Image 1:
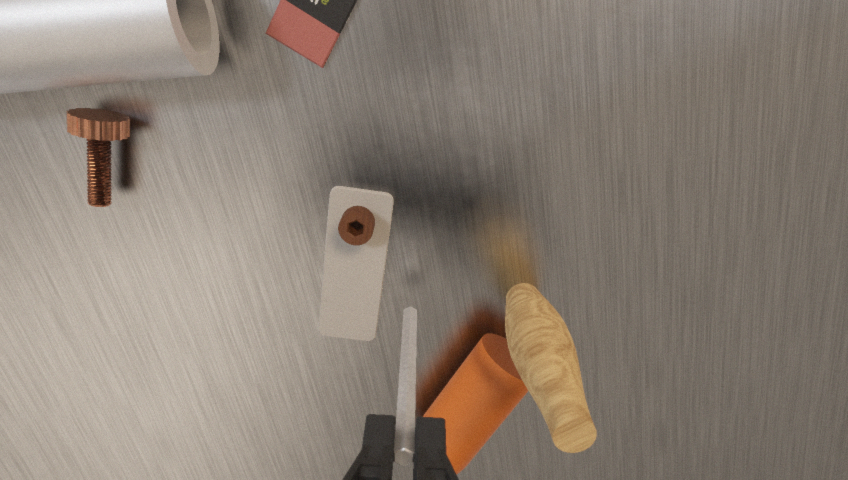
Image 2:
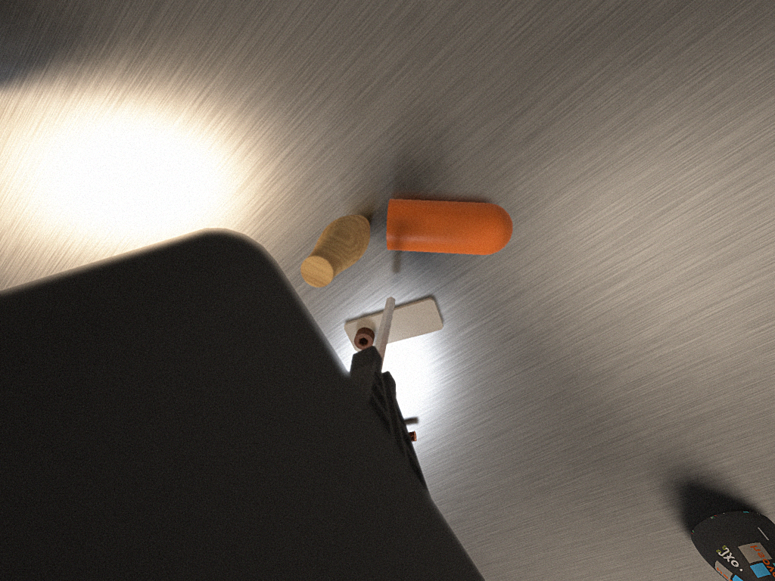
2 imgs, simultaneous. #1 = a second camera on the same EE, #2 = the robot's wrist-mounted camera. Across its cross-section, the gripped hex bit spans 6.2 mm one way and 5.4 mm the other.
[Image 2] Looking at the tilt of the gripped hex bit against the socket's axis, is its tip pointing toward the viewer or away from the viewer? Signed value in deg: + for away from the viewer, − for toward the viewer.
0
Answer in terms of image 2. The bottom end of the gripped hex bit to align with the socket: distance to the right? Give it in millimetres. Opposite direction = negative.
-10.4
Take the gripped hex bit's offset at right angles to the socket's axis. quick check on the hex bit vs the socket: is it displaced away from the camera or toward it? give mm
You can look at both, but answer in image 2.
toward the camera, 38.4 mm
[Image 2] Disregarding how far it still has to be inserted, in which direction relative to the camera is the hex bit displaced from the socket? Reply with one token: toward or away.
toward
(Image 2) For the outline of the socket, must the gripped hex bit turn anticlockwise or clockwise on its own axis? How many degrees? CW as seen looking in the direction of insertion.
5 degrees clockwise
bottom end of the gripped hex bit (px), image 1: x=410, y=312
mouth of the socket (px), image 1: x=355, y=229
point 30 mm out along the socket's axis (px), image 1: x=344, y=261
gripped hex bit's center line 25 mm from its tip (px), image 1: x=408, y=347
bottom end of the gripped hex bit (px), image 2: x=391, y=300
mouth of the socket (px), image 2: x=363, y=342
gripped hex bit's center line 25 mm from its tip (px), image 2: x=386, y=320
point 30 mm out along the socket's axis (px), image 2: x=354, y=369
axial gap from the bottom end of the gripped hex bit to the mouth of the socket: 4.2 mm
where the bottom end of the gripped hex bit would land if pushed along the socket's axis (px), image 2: x=391, y=297
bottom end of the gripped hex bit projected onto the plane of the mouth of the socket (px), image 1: x=410, y=307
